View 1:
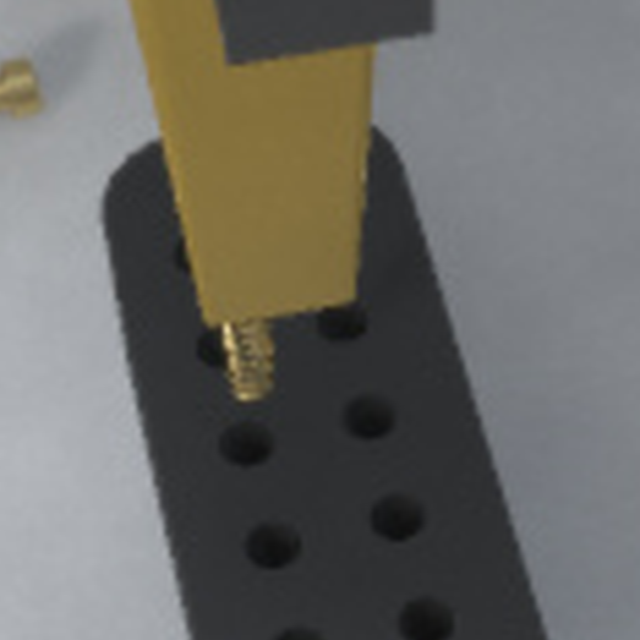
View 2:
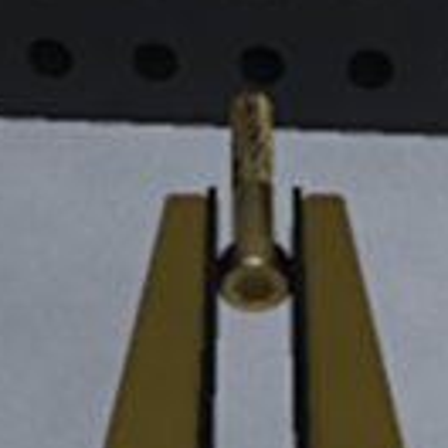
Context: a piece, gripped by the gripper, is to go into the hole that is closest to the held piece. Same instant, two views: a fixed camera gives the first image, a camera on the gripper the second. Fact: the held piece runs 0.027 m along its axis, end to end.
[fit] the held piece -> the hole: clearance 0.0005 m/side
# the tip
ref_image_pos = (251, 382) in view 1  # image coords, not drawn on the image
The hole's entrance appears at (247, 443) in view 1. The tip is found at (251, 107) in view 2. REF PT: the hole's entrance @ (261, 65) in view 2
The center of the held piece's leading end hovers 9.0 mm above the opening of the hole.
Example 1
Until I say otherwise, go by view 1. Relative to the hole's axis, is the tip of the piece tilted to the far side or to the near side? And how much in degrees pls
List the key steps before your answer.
If it were straight, the piece would be seen about 36° from end-on
It's seen about 29° from end-on
Its rear end leans 36 - 29 = 7° to the near side, so its tip points to the far side
Final answer: far side, 7°
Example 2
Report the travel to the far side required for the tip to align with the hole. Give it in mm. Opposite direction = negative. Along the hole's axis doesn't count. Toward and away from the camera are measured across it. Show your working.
View 1: tip at (251, 382), hole at (247, 443)
View 2: tip at (251, 107), hole at (261, 65)
Let g be the gap along the axis, d the offset away from view 1's camera, and s the offset to the right in view 1
s ≈ 1.1 mm
In view 1 it looks 5.2 mm out along the axis: 0.57 g + 0.82 d = 5.2
In view 2 it looks -0.2 mm across the axis (right is positive): -0.99 d - 0.11 s = -0.2
Solving: g = 9.0 mm, d = 0.1 mm
Final answer: -0.1
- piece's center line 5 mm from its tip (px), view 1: (249, 354)
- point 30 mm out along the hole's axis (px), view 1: (219, 234)
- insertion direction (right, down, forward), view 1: [-0.04, 0.64, 0.77]
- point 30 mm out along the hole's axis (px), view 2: (222, 256)
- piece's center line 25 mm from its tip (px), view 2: (254, 276)
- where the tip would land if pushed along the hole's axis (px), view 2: (261, 57)
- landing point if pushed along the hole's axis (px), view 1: (259, 441)
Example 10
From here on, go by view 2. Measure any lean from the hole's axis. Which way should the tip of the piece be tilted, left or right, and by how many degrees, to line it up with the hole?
Right, 7 degrees
